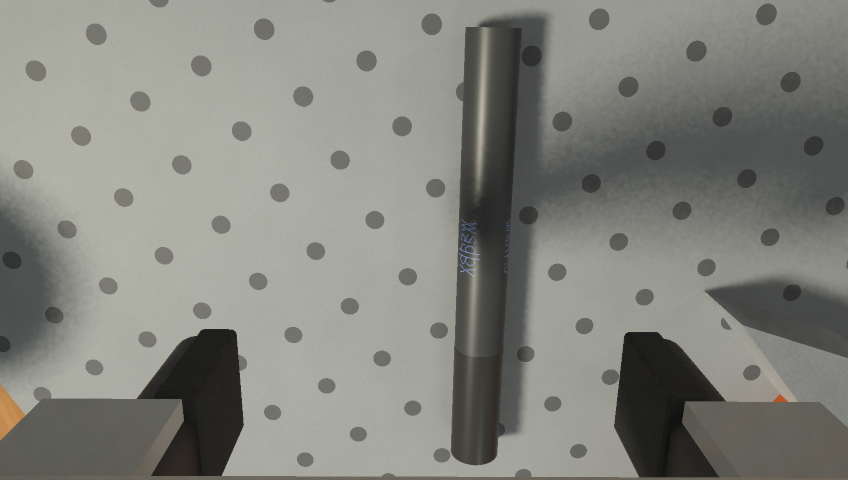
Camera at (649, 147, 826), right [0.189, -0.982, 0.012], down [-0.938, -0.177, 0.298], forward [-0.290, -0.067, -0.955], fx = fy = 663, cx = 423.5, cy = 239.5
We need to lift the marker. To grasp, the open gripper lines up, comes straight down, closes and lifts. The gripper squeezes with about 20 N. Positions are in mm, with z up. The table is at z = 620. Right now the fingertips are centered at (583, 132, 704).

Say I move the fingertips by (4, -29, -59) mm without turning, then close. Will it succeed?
No.

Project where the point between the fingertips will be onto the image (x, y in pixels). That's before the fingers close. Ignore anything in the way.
(526, 282)

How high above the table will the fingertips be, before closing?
24 mm
